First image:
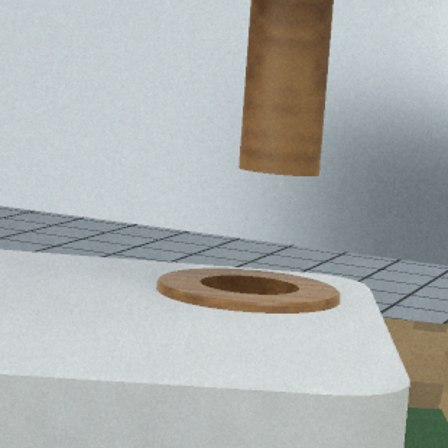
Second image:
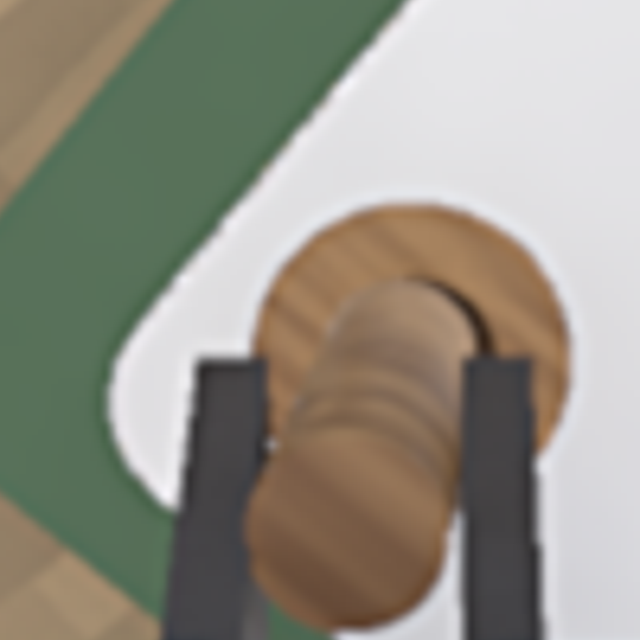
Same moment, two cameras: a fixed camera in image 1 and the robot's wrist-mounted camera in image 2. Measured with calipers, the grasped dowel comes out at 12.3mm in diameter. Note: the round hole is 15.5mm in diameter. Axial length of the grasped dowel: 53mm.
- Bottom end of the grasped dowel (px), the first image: (279, 171)
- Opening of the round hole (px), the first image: (249, 284)
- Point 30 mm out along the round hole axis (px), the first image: (263, 91)
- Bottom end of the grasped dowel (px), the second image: (398, 354)
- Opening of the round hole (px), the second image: (411, 364)
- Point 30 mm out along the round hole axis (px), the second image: (400, 439)
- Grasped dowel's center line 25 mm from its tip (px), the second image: (378, 428)
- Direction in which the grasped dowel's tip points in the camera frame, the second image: [0.06, -0.17, 0.98]
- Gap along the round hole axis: 18 mm
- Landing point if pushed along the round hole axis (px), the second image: (405, 315)
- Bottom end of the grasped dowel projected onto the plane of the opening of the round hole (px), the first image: (270, 289)

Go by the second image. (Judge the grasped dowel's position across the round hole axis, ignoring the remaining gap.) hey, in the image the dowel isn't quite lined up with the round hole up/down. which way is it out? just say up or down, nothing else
up

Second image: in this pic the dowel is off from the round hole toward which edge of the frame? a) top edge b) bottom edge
a

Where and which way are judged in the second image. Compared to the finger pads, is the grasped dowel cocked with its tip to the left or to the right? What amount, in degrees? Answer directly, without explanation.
2 degrees right

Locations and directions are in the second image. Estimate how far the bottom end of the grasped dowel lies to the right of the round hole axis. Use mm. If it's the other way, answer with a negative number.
-1

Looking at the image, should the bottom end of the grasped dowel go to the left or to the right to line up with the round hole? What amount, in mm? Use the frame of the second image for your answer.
1 mm right

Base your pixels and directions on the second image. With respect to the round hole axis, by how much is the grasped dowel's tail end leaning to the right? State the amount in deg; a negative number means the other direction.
-1

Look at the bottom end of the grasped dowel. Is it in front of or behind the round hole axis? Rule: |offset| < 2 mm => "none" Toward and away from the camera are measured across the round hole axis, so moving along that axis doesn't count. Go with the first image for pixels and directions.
In front

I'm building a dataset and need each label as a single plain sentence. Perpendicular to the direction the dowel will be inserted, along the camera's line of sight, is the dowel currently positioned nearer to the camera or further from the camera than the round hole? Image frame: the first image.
It is positioned nearer to the camera.
